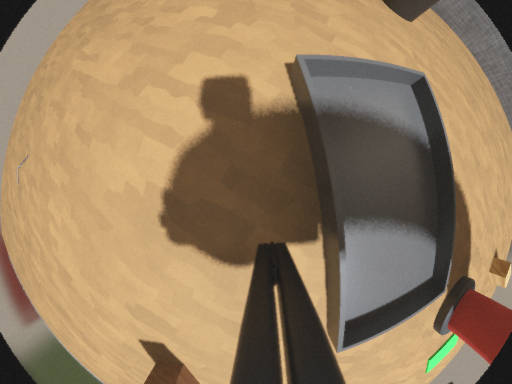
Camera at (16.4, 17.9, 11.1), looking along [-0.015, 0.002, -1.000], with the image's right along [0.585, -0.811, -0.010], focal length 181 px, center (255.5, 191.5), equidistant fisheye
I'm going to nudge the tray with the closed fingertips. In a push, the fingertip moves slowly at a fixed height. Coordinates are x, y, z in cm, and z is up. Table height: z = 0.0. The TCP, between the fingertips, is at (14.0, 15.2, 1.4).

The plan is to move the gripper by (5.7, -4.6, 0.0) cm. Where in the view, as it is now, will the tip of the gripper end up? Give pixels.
(380, 216)

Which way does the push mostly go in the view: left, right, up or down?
right

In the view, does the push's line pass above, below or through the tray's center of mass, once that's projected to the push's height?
Through it

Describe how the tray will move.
It slides along with almost no turn.

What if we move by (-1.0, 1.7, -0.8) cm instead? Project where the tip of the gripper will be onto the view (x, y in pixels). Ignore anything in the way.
(238, 246)
